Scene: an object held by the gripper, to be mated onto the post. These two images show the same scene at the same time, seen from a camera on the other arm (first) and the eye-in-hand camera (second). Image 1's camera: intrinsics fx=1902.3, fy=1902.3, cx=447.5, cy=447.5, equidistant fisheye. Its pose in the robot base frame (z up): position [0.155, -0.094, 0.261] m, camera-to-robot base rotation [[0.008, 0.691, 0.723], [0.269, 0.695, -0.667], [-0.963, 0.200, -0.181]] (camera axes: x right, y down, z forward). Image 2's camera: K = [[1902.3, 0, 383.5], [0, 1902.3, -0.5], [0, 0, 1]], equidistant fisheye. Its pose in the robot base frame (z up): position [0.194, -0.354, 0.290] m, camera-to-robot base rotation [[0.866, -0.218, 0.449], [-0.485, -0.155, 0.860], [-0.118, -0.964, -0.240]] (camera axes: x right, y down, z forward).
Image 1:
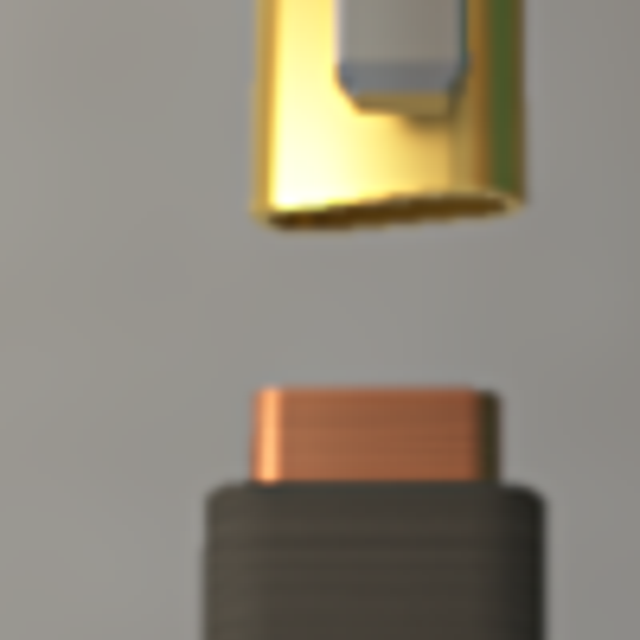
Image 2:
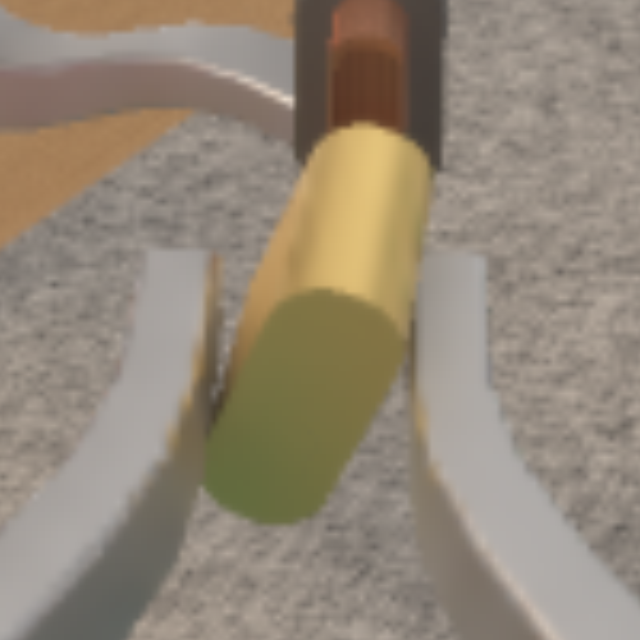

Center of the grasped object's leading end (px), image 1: (386, 214)
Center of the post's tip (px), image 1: (376, 398)
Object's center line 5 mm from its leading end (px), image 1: (387, 158)
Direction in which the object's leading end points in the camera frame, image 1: [0.00, 0.99, -0.12]
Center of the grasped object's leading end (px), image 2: (338, 241)
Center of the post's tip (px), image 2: (366, 135)
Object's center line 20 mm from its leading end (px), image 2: (302, 391)
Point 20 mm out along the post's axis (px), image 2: (361, 263)
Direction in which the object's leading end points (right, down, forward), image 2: [0.12, -0.46, 0.88]
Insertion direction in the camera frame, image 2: [0.02, -0.47, 0.88]
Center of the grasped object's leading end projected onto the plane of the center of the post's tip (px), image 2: (344, 142)
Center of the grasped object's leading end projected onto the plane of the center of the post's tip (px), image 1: (384, 392)
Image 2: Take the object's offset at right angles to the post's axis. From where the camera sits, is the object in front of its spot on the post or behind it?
behind
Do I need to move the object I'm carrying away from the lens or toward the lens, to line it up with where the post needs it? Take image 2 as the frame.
I need to move it toward the lens.
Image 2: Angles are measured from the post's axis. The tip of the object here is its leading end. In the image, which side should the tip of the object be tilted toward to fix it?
Left
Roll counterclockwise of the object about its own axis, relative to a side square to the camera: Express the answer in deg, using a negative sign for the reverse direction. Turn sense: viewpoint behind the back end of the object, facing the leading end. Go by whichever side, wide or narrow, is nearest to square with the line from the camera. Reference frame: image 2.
-11
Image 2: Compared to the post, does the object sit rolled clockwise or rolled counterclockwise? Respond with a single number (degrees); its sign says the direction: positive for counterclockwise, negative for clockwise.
-22
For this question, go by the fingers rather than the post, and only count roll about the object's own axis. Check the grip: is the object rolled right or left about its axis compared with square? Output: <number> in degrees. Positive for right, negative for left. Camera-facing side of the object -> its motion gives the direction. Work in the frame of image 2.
22
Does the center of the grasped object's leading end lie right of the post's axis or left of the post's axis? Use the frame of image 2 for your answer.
Left
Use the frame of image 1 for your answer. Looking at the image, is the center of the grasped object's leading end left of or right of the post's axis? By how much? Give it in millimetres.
Right, 0.7 mm
